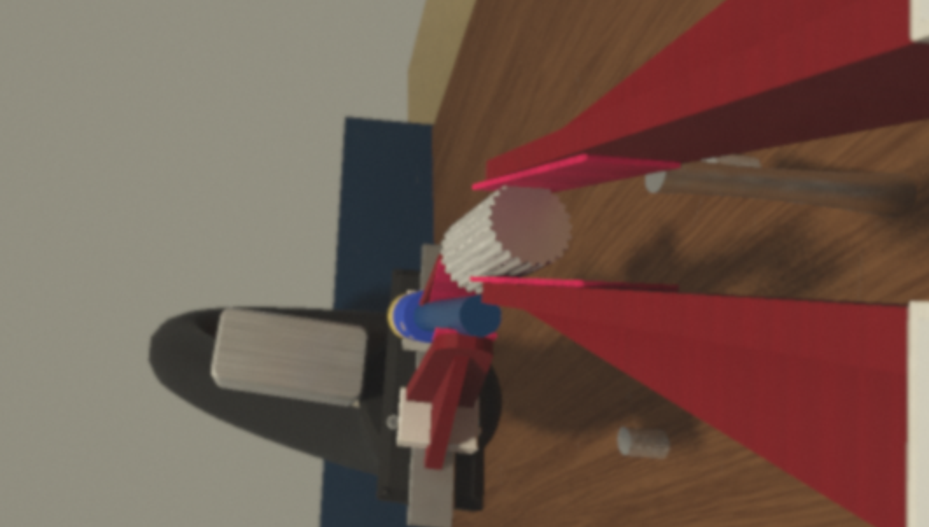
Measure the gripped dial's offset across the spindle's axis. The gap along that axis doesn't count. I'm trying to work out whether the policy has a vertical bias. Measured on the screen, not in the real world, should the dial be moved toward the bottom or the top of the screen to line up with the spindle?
Bottom
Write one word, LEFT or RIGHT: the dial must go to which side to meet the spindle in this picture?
RIGHT
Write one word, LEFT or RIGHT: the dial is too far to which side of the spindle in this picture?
LEFT
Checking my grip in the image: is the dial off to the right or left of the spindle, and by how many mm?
Left, 4.8 mm
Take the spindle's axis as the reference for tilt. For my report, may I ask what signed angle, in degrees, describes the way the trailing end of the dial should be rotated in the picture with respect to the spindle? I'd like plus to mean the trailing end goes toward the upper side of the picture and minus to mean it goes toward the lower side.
-10°
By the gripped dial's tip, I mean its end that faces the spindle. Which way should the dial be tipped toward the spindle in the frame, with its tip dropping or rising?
rising
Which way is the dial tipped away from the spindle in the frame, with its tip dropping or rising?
dropping
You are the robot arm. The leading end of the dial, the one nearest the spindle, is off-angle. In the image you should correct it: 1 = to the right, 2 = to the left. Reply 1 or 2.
1
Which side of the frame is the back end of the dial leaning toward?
Right
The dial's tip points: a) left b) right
a
